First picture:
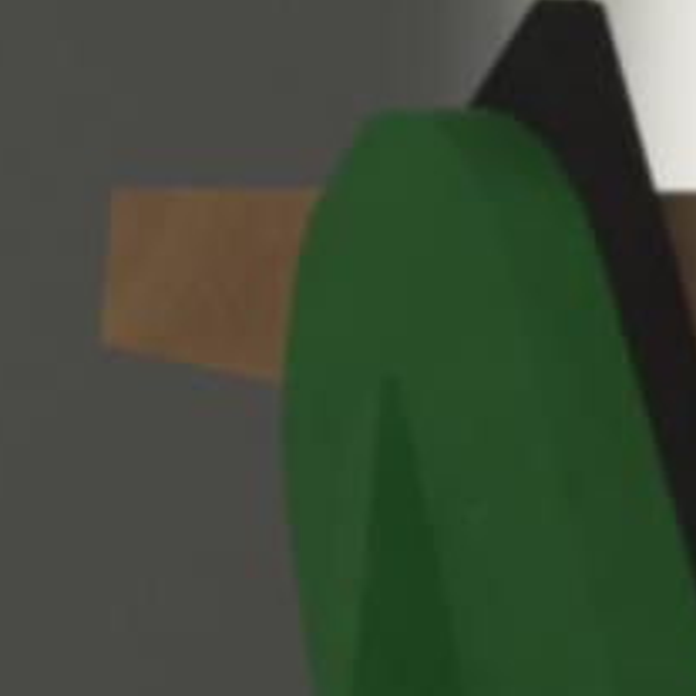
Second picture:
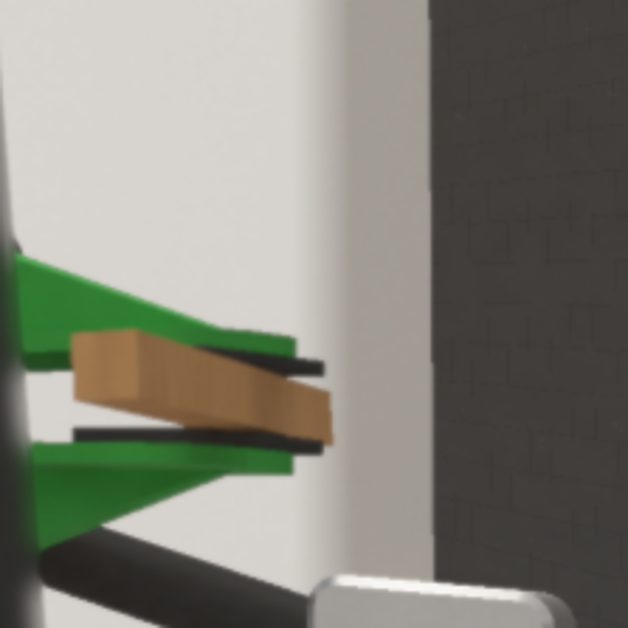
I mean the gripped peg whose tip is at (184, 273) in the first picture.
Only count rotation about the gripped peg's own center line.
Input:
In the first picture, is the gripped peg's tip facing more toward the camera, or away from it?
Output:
Away
